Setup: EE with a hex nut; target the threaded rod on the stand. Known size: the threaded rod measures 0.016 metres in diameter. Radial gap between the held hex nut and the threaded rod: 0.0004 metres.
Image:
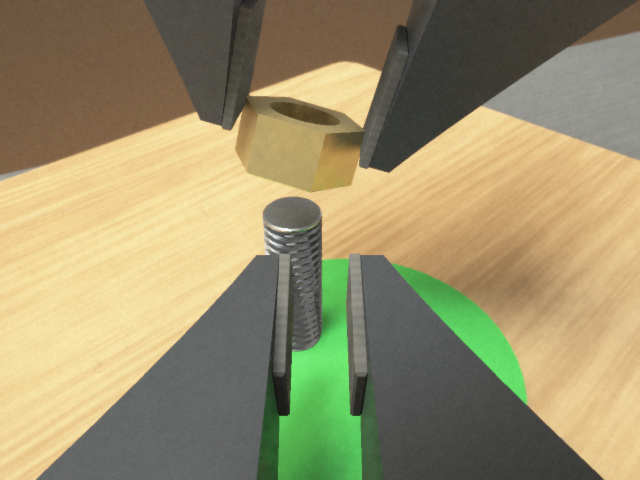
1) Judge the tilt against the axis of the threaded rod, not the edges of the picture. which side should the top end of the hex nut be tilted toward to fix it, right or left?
left
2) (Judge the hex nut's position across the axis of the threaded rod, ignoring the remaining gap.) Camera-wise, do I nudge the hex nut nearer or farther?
farther
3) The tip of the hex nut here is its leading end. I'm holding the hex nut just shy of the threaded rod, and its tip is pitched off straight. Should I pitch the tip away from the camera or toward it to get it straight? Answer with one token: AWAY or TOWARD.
AWAY
